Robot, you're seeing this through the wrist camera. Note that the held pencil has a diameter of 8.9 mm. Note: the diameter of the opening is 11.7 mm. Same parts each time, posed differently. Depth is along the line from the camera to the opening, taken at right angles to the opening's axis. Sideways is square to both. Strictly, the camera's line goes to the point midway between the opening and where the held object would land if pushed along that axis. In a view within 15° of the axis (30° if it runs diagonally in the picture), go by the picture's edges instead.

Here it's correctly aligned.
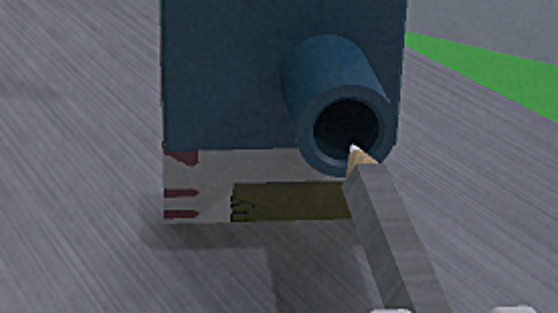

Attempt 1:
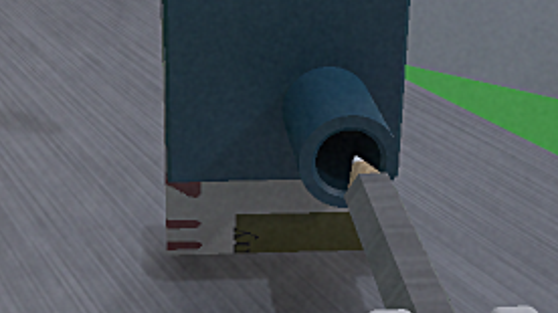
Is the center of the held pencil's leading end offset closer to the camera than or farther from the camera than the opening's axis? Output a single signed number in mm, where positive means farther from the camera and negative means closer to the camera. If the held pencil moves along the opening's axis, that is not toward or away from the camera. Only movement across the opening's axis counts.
-3
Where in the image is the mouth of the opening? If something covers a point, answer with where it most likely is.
(348, 162)
